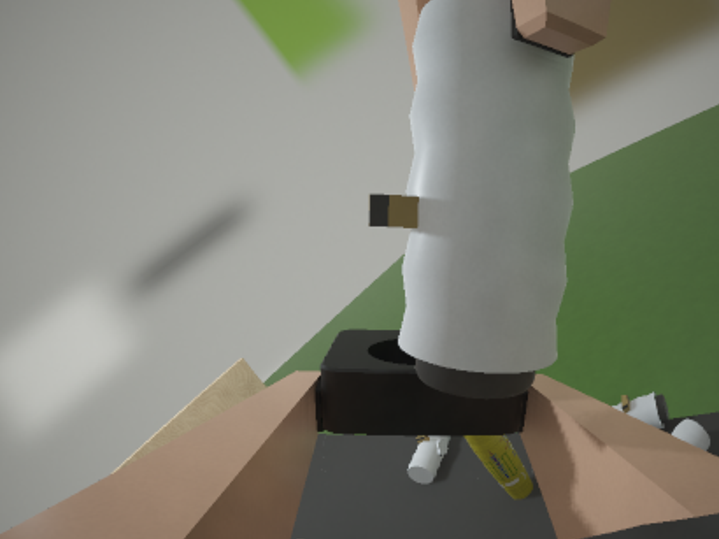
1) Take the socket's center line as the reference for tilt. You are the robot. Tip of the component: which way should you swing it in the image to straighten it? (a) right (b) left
a

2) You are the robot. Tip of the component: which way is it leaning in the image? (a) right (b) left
b

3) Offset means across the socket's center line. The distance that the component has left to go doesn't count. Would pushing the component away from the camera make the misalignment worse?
No

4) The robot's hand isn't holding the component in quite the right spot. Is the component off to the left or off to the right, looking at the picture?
It's off to the right.

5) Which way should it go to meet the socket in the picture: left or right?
Left

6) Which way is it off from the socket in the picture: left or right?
Right
